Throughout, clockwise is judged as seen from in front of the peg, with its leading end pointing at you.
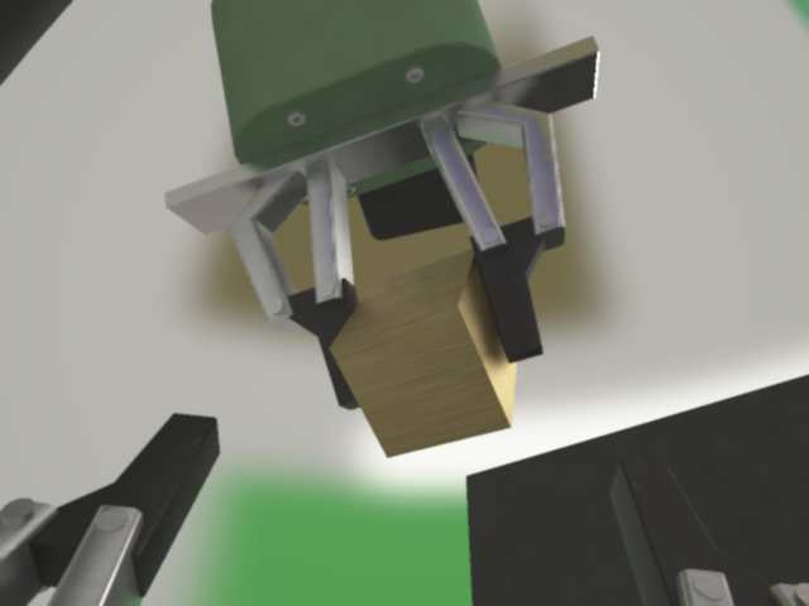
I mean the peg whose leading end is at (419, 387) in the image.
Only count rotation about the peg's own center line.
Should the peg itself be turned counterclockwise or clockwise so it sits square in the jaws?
Clockwise
